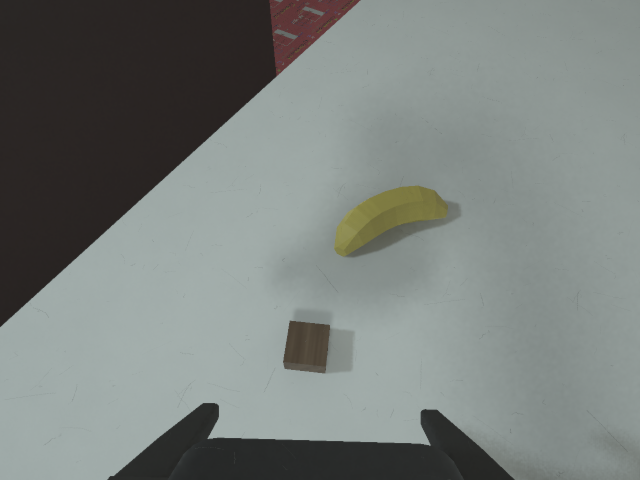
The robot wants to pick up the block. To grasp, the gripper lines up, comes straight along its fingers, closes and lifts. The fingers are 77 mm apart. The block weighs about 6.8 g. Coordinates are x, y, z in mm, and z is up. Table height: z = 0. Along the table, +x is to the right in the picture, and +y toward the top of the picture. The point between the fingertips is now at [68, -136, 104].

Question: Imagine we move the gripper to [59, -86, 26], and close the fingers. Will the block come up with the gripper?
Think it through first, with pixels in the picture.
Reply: Open fingertips: [239, 351] and [366, 355]
Their height above the table: 26 mm
Way in: clear.
Between the pads: nothing. They close 10 mm short of it.
Answer: No
